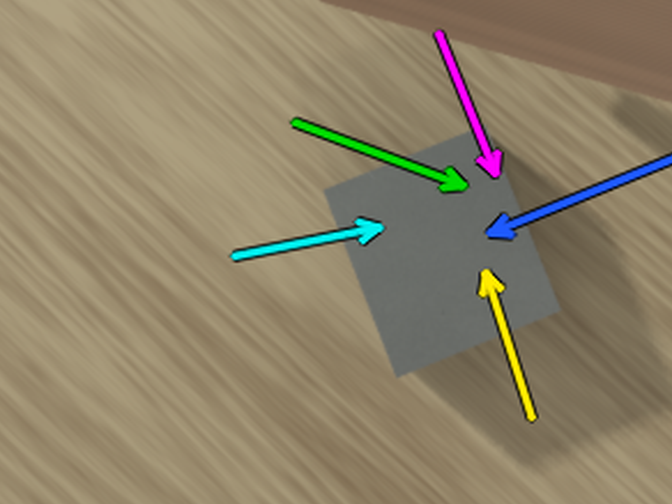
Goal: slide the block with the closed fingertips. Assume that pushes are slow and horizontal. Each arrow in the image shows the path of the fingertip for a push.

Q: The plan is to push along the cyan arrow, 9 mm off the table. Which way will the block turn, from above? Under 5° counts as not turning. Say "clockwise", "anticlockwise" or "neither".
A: clockwise
